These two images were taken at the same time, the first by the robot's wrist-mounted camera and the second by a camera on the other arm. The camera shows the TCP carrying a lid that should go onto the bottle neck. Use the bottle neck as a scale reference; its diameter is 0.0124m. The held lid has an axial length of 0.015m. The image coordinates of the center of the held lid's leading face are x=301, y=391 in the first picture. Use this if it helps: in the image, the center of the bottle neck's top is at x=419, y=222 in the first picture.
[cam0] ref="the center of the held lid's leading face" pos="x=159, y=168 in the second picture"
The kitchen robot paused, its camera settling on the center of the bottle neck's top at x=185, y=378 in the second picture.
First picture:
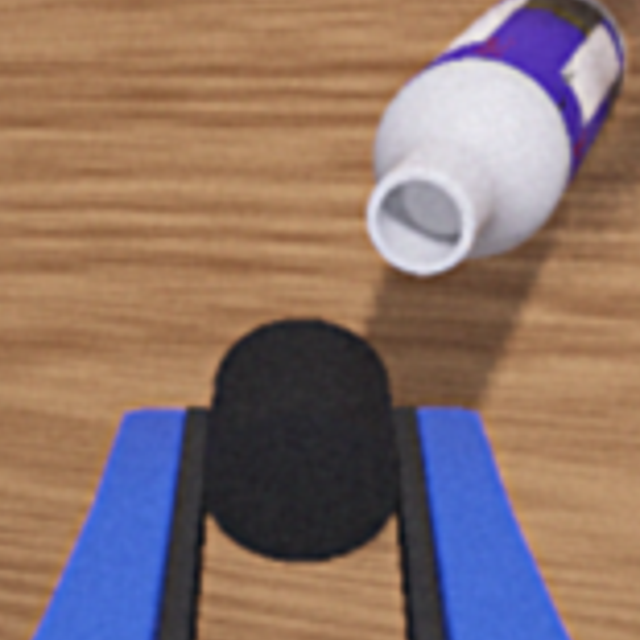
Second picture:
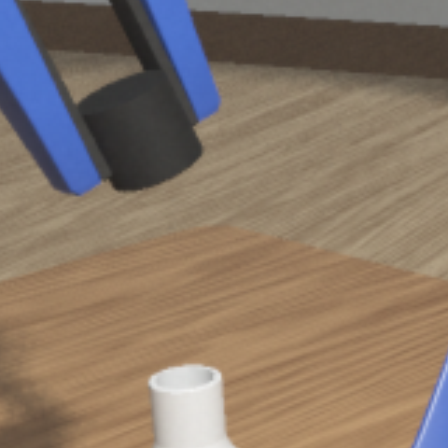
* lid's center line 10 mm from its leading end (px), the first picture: x=301, y=457
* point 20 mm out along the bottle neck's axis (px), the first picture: x=365, y=288
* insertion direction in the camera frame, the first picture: [0.34, -0.47, 0.81]
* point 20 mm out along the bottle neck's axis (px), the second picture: x=175, y=269
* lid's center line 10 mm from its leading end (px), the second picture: x=132, y=117
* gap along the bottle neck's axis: 37 mm
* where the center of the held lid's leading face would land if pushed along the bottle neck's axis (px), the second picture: x=177, y=371
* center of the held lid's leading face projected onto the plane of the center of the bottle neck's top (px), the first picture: x=411, y=251
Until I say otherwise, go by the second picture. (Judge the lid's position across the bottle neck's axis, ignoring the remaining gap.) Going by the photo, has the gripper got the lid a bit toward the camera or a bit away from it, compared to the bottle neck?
A bit away from the camera, 3 mm.
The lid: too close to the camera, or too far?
Too far
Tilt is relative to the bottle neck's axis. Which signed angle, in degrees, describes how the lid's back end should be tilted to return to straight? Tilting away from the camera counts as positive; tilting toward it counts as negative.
+4°
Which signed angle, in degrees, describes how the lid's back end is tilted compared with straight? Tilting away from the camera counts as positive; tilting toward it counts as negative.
-4°
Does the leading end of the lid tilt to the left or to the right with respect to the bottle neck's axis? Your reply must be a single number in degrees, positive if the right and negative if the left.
20
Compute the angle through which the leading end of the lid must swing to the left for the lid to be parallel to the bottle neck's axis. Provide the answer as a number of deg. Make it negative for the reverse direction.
20
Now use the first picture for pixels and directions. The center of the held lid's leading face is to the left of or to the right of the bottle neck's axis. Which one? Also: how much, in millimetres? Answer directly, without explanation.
left, 1 mm
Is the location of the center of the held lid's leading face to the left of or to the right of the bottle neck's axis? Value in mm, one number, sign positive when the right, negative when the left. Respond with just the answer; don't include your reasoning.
-1
